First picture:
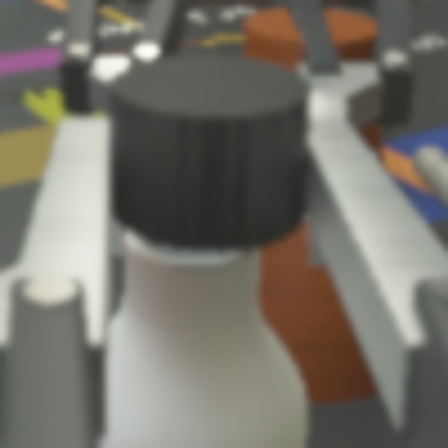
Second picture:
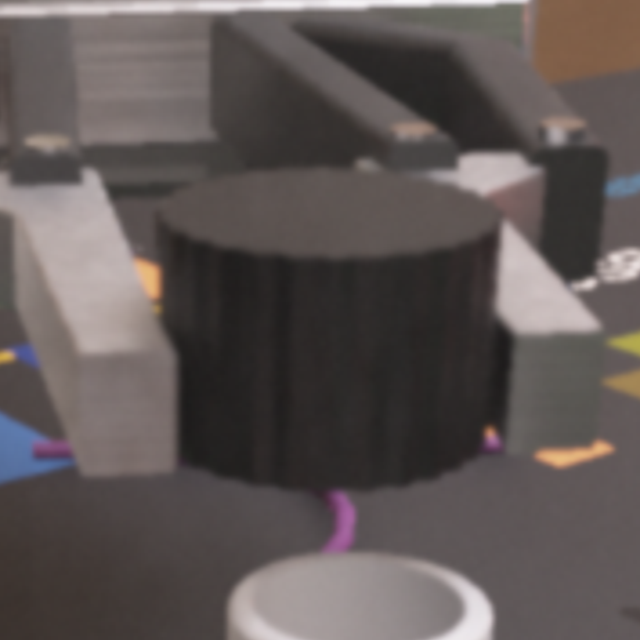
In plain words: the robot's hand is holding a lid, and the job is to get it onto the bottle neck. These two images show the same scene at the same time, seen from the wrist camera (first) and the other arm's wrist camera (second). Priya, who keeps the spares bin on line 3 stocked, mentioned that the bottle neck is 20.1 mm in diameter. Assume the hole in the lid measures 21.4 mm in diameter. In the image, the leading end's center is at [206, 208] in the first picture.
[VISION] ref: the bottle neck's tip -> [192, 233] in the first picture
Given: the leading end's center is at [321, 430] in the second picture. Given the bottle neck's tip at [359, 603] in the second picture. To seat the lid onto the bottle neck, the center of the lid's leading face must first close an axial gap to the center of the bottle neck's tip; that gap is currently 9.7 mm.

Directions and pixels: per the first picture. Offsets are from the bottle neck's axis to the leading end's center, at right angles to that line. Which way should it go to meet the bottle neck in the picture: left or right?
Left
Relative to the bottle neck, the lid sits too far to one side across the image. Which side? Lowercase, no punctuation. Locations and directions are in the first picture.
right
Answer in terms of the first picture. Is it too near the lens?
Yes
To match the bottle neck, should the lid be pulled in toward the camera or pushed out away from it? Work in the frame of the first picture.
Pushed out
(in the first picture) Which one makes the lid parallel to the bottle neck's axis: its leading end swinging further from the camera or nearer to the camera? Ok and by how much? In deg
0°
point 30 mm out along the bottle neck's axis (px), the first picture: [196, 39]
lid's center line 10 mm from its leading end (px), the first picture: [208, 138]
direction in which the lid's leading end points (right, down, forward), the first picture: [0.00, 0.96, 0.26]
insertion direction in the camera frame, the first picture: [0.00, 0.96, 0.26]
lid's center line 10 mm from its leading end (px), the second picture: [325, 308]
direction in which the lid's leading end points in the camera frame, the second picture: [0.01, 0.89, 0.45]
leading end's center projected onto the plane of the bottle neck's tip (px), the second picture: [317, 542]
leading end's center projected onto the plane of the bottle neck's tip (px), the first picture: [204, 273]
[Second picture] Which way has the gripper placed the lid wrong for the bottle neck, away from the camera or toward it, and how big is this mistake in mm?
Away from the camera, 11.3 mm.
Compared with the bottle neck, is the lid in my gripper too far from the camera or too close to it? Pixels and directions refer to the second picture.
It's too far from the camera.
